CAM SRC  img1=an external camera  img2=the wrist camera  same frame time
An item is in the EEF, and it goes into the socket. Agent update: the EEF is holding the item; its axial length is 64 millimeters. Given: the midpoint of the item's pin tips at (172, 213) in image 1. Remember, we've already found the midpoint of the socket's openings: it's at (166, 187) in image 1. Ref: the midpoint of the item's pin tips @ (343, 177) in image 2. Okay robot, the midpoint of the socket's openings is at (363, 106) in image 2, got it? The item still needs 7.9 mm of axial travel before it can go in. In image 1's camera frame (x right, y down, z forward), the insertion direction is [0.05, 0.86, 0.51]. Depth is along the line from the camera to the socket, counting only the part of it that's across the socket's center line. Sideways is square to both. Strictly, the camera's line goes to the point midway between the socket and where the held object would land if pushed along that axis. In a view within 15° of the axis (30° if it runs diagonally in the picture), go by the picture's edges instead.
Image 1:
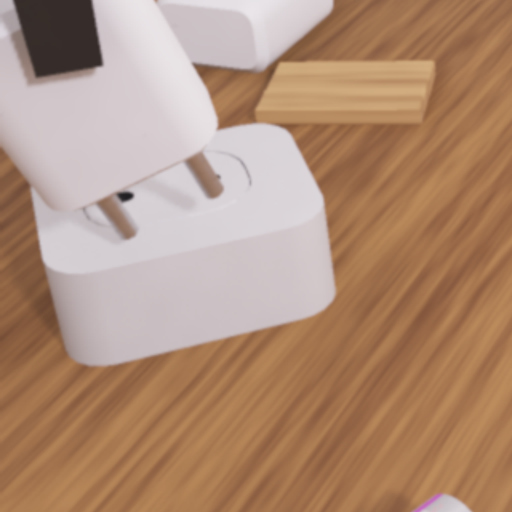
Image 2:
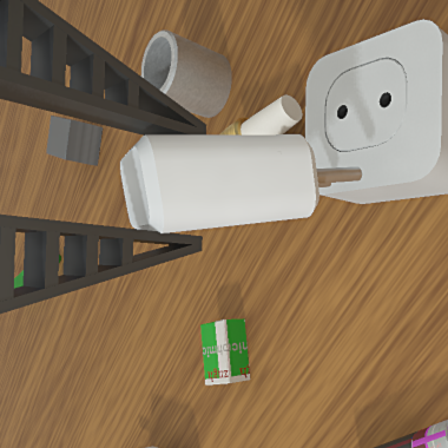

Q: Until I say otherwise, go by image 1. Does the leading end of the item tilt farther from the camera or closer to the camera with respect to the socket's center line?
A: Farther

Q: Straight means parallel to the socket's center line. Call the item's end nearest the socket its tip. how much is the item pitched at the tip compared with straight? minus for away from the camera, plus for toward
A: -13°

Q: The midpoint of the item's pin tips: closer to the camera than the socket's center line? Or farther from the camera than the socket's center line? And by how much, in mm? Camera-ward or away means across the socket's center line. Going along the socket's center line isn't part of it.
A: Closer, 25.8 mm

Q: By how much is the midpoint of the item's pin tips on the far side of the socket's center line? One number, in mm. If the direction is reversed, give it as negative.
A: -25.8

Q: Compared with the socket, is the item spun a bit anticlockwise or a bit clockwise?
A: clockwise

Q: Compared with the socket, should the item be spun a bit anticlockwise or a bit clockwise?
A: anticlockwise
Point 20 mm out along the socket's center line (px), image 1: (150, 107)
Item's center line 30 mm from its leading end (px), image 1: (104, 111)
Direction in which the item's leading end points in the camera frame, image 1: [0.26, 0.65, 0.71]
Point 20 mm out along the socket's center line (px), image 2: (322, 86)
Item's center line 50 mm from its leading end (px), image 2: (187, 186)
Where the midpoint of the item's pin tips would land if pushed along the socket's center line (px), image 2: (359, 181)
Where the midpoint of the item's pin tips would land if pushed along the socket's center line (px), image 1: (179, 246)

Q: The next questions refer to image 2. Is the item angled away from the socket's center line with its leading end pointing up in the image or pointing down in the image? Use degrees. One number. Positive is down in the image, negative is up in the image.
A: -18

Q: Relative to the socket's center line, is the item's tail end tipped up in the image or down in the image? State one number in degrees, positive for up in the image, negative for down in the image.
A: -18
